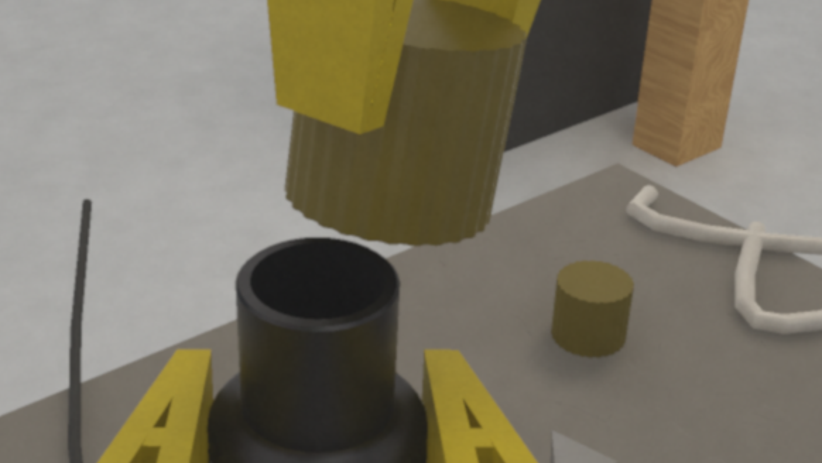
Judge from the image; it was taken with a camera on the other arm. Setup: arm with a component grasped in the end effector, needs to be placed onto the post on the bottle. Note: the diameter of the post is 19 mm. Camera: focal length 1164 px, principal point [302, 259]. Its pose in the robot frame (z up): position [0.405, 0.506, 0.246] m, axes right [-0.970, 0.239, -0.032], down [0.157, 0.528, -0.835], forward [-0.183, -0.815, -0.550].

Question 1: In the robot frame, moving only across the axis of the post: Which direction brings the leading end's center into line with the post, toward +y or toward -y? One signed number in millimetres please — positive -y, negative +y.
-10

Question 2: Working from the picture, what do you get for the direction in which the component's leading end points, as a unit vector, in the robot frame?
[0.17, 0.10, -0.98]

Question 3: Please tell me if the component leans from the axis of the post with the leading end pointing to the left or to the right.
left

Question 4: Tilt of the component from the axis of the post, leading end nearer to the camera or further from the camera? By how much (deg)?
8° nearer

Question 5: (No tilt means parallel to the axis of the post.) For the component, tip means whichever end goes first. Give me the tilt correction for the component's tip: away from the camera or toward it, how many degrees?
Away from the camera, 8°

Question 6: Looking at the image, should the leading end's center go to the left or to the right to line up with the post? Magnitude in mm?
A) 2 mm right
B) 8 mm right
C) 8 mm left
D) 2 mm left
C

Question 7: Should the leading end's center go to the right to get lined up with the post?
no

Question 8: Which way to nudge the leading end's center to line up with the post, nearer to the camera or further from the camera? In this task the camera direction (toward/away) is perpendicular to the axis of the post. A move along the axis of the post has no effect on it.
nearer

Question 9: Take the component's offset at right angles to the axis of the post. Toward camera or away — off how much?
13 mm away from the camera.

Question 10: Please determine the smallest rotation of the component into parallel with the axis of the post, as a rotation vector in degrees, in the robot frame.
[-6, 9, 0]

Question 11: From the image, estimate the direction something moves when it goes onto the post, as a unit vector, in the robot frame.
[0.02, -0.01, -1.00]

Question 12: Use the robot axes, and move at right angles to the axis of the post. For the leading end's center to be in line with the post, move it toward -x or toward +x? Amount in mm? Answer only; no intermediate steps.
11 mm +x
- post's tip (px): [317, 279]
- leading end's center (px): [387, 201]
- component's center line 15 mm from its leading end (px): [405, 83]
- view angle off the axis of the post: 56°
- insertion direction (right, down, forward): [0.01, 0.83, 0.55]
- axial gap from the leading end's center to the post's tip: 3 mm
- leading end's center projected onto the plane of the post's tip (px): [386, 223]
